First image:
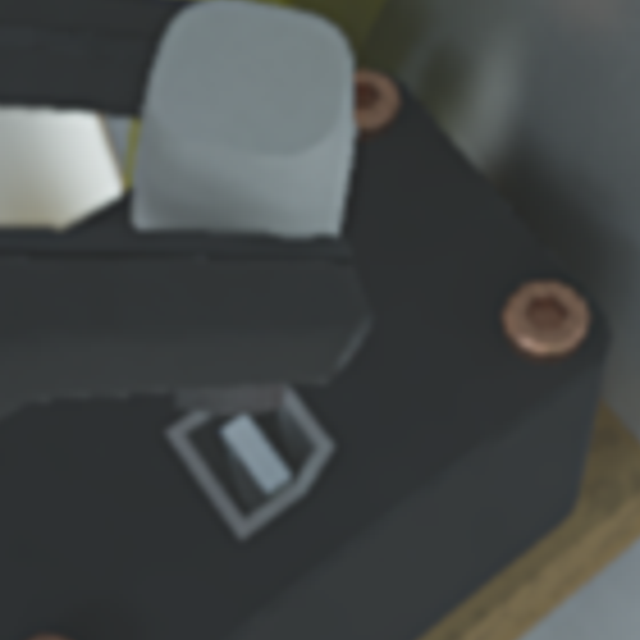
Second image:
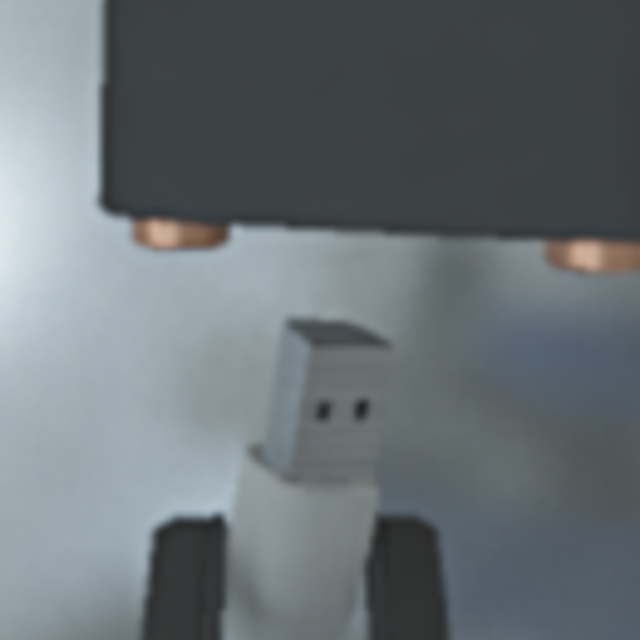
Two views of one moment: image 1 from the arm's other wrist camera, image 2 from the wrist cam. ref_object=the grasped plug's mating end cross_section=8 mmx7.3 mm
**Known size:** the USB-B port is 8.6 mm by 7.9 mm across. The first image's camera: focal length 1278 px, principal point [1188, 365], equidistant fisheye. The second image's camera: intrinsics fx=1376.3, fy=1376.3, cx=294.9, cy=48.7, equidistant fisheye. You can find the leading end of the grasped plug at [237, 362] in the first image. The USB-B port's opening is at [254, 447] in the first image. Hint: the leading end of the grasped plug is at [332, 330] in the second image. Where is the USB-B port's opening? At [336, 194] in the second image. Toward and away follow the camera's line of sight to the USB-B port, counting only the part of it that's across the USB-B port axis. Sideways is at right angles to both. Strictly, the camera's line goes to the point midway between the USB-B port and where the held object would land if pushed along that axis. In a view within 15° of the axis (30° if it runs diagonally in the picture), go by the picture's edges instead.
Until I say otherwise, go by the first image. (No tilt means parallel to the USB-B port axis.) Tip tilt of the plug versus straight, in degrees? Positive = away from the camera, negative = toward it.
+6.6°

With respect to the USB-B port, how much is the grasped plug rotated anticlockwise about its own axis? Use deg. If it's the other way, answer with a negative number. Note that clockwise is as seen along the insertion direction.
-41.5

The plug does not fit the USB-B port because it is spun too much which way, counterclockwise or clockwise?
clockwise
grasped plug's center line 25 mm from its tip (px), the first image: [246, 129]
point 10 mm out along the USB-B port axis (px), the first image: [238, 373]
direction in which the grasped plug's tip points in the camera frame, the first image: [-0.60, 0.45, 0.66]
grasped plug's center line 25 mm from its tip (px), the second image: [287, 598]
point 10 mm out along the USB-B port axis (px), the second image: [332, 315]
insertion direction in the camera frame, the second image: [0.03, -1.00, 0.02]
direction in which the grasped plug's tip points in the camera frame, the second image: [0.15, -0.99, -0.06]
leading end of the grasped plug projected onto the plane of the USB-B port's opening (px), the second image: [336, 194]
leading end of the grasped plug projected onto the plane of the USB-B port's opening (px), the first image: [255, 446]
